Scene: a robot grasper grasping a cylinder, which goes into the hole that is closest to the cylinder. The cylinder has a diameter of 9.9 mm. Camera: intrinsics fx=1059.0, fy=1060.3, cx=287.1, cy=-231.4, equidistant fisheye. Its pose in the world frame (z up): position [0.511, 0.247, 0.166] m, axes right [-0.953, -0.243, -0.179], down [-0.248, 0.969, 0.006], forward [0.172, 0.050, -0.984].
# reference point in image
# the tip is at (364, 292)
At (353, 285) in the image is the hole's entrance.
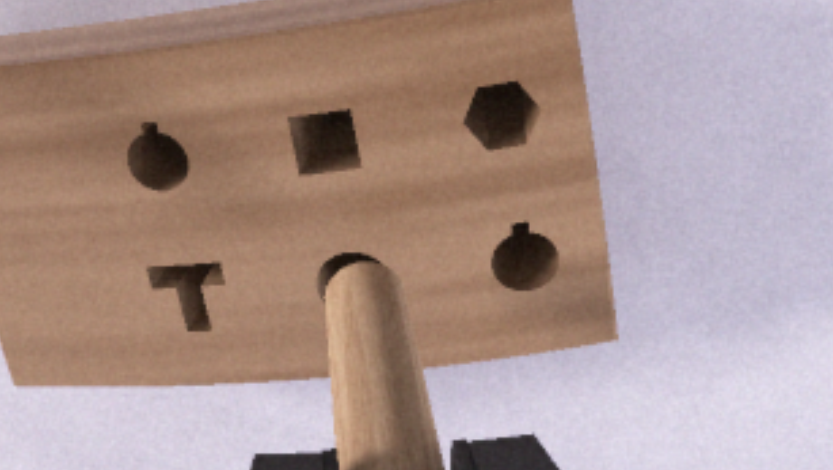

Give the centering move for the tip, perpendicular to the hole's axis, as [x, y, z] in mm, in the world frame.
[1.3, 4.8, 0.0]

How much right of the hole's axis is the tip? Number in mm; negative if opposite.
1.6

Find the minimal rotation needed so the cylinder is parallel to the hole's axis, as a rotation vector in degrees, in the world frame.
[-3, 10, 0]

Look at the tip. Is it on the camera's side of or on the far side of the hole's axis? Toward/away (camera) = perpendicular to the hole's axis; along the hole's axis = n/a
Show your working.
Tip at (364, 292), hole at (353, 285)
Gap along the axis ≈ 9.9 mm
Pushed straight in, it lands at (372, 258)
Its miss has a component of 30.4 px towards the camera
Scale that way ≈ 6.4 px/mm
Offset = 30.4 / 6.4 = 4.7 mm
Answer: camera's side

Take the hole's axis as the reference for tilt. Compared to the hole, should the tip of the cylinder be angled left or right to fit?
Right.

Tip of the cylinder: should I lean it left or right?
Right.

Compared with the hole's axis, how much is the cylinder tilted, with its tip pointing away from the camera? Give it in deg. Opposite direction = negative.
2

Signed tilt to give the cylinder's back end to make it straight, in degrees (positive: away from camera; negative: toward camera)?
+2°

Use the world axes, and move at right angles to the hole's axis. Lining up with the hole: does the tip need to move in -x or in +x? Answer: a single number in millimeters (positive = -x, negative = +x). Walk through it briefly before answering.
Move right ≈ -1.6 mm, along [-1.00, -0.06, 0.00]
Move away from the camera ≈ 4.8 mm, along [-0.06, 1.00, 0.00]
x: -1.6 × -1.0 + 4.8 × -0.06 = 1.3 mm
Answer: -1.3

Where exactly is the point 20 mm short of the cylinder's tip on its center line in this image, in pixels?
(376, 375)

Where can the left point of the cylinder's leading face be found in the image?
(334, 287)

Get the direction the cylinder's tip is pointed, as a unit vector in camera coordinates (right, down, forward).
[0.00, 0.00, 1.00]

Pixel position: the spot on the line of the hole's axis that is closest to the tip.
(344, 320)

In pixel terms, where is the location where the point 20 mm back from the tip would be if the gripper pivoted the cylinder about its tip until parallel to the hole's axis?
(343, 375)

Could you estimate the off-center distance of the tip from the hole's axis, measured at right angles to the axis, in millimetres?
5.0
